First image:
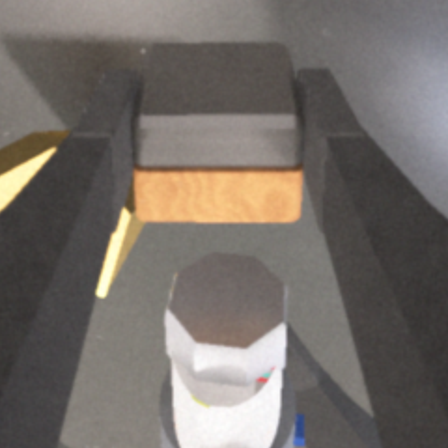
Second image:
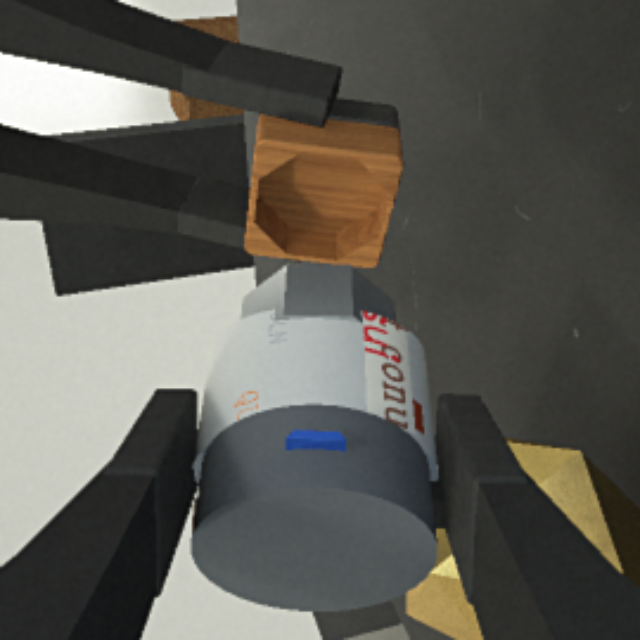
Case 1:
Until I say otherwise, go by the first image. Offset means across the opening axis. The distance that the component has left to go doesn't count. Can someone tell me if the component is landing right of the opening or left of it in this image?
It's landing right of it.

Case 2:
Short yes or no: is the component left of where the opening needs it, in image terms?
No
